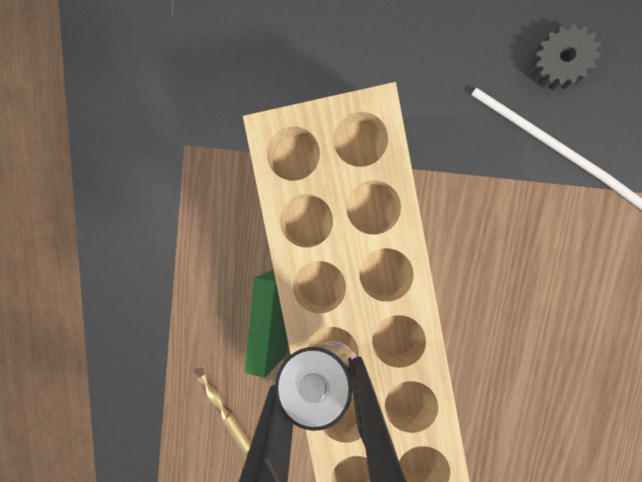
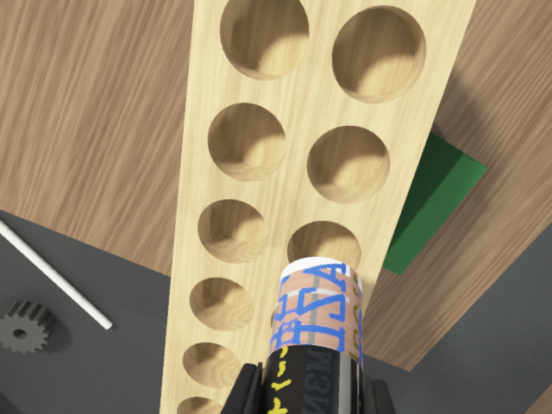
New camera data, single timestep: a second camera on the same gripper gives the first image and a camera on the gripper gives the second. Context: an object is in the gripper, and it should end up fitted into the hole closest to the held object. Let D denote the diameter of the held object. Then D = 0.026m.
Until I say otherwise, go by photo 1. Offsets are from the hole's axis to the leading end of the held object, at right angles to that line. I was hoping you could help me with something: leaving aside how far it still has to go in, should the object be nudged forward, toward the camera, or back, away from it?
forward
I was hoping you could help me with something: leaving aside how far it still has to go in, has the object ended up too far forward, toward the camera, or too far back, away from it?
back
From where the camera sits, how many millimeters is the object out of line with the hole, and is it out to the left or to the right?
0.8 mm, to the right
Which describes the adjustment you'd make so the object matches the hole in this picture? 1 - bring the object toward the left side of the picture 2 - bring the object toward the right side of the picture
1
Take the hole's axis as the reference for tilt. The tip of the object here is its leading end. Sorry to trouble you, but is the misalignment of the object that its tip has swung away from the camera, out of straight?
Yes
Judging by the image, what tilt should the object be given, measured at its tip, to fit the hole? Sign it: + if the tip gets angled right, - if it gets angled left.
-7°
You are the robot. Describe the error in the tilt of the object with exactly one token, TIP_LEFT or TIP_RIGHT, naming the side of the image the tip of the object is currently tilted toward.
TIP_RIGHT
